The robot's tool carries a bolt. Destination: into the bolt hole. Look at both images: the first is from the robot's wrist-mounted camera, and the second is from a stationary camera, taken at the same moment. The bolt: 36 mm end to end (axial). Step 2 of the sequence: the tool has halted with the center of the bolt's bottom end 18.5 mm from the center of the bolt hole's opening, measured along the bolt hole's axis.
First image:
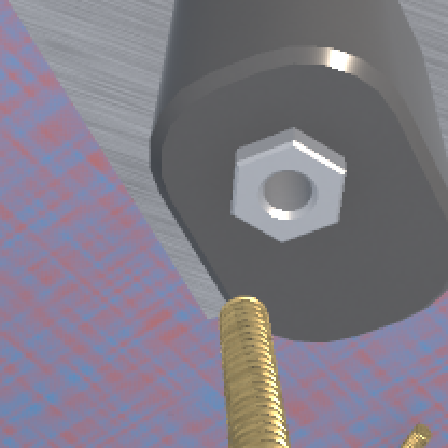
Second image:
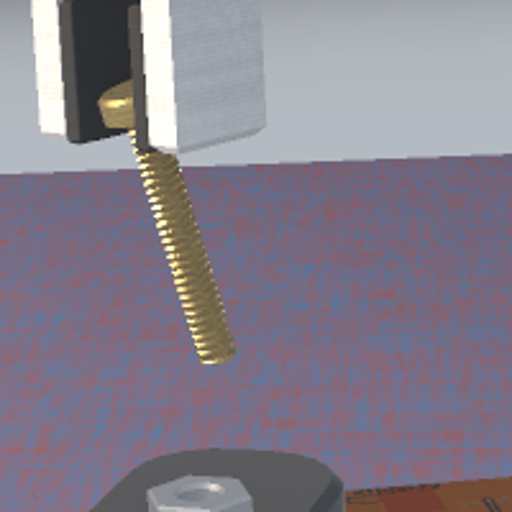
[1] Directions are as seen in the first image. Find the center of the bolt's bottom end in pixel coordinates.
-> (243, 317)
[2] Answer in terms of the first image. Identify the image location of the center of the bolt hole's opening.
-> (287, 194)
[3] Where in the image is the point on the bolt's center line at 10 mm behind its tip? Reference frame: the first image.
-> (250, 377)
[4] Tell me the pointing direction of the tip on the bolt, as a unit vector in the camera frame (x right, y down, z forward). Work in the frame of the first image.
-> [-0.10, -0.19, 0.98]
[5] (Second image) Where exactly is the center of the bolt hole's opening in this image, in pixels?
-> (199, 491)
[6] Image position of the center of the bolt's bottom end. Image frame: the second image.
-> (218, 356)
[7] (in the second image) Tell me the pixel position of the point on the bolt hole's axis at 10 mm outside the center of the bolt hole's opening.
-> (194, 416)
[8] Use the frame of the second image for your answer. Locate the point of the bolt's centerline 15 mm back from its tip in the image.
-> (184, 247)
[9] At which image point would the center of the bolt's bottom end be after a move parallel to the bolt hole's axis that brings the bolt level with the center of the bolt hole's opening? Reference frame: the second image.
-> (226, 498)
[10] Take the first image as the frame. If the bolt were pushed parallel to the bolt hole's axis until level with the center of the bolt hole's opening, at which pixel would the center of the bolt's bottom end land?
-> (247, 197)
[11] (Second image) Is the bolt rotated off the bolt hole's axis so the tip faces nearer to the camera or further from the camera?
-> further
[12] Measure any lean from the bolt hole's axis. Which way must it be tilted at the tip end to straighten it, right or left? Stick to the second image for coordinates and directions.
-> left
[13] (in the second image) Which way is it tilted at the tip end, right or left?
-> right
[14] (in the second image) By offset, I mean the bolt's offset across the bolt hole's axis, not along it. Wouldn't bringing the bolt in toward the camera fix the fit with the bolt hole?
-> No
